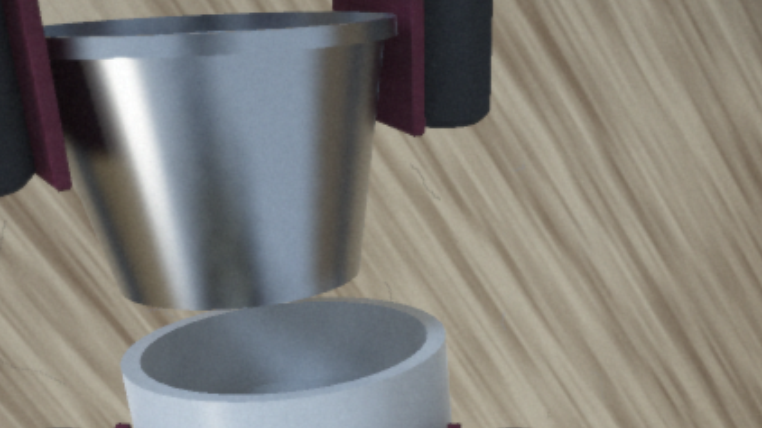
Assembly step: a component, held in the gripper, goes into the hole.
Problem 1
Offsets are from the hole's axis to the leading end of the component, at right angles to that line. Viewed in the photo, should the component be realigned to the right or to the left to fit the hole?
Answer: Right
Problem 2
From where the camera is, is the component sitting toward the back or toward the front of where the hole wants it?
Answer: back
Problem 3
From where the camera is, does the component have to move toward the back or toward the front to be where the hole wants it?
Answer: front
